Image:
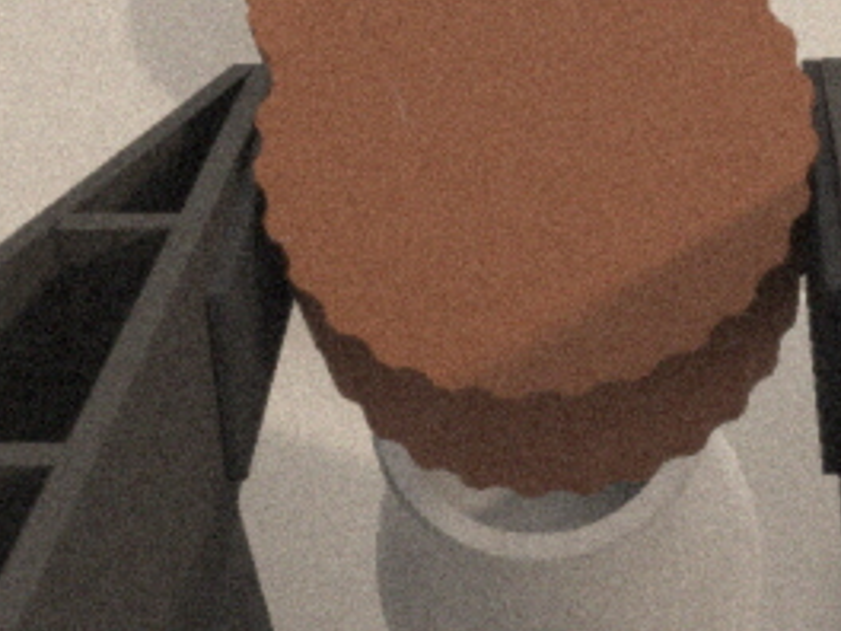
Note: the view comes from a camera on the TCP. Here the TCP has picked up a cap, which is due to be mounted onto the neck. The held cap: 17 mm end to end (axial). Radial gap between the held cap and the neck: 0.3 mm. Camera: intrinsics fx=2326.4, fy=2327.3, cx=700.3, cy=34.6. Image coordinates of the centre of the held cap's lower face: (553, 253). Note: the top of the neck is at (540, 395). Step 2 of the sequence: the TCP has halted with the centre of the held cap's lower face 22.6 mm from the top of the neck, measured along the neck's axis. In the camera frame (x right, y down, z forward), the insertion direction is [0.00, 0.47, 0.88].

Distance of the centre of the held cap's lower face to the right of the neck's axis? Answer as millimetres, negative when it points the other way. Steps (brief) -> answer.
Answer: Leading end at (553, 253), neck at (540, 395)
Gap along the axis ≈ 22.6 mm
Pushed straight on, it lands at (571, 379)
Its miss has a component of 32.9 px to the right
Scale that way ≈ 14.52 px/mm
Offset = 32.9 / 14.52 = 2.3 mm
Answer: 2.3
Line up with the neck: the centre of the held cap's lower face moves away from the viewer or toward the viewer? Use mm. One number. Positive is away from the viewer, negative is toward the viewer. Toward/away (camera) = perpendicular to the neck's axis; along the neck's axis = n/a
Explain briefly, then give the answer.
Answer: Leading end at (553, 253), neck at (540, 395)
Gap along the axis ≈ 22.6 mm
Pushed straight on, it lands at (571, 379)
Its miss has a component of 11.1 px away from the viewer
Scale that way ≈ 13.78 px/mm
Offset = 11.1 / 13.78 = 0.8 mm
Answer: -0.8
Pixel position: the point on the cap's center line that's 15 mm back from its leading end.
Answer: (539, 148)
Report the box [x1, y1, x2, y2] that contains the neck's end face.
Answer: [375, 243, 704, 557]
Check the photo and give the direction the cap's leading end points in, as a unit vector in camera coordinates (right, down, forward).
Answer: [0.00, 0.47, 0.88]
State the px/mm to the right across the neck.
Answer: 14.6
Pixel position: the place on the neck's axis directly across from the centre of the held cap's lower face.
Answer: (518, 272)
